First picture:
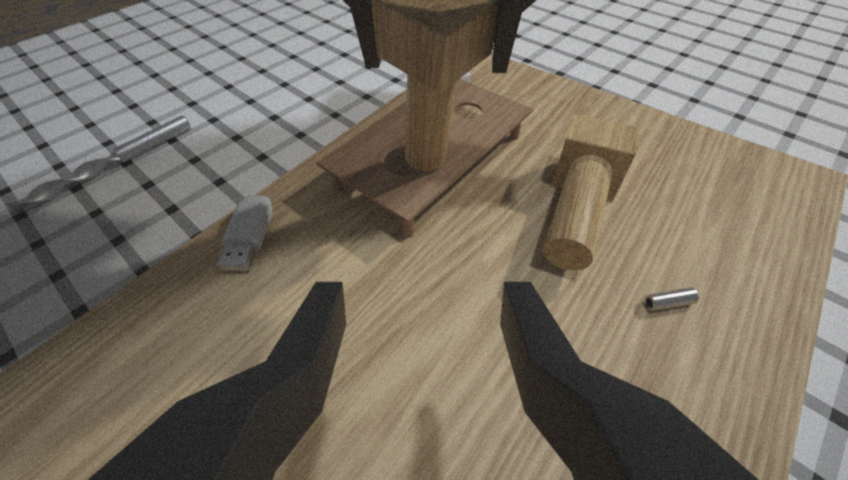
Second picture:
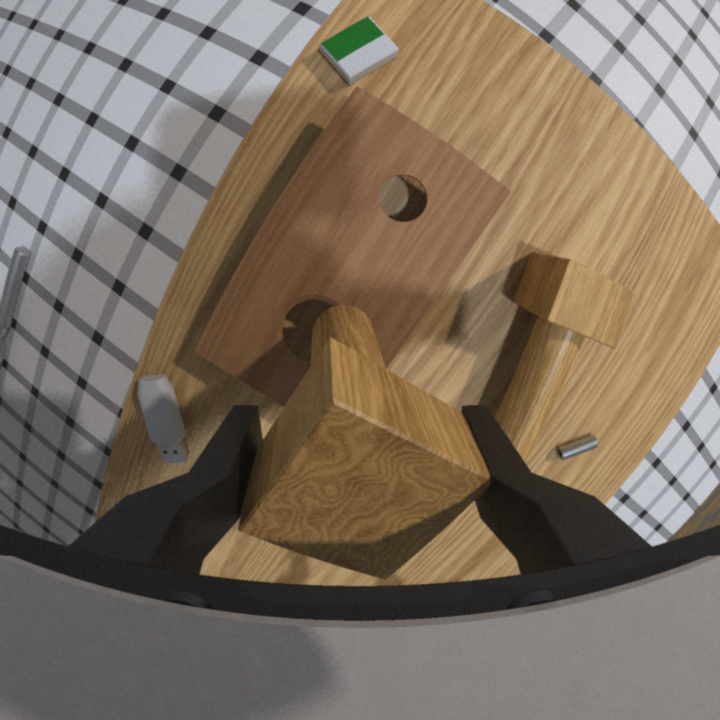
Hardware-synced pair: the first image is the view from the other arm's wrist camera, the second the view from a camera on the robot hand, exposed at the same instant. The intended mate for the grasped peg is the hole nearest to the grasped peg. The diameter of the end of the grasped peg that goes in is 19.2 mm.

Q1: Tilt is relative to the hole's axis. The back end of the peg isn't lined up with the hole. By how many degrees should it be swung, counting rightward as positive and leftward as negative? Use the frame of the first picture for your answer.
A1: -4°

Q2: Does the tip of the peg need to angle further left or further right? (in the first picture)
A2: Further right

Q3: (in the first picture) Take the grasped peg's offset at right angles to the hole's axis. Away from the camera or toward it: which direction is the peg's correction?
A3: Away from the camera.

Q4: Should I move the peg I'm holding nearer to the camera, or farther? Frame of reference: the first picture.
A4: I should move it farther.

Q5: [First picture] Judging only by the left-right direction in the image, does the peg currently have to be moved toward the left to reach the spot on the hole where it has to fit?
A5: Yes

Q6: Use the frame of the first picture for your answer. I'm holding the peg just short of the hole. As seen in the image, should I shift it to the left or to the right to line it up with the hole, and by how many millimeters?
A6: To the left, 9.5 mm

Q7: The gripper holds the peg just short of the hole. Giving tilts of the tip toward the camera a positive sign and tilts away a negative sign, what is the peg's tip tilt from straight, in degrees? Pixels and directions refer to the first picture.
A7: -8°

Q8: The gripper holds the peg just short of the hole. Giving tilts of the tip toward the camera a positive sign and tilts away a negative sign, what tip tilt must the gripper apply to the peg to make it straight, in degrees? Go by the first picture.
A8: +8°

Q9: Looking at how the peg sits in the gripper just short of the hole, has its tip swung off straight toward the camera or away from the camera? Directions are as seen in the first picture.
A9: Its tip has swung 8° away from the camera.
